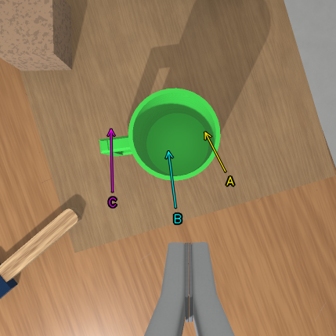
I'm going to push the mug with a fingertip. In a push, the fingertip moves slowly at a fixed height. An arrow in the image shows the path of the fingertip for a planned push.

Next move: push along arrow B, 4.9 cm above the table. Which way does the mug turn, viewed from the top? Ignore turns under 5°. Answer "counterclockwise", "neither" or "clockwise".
neither
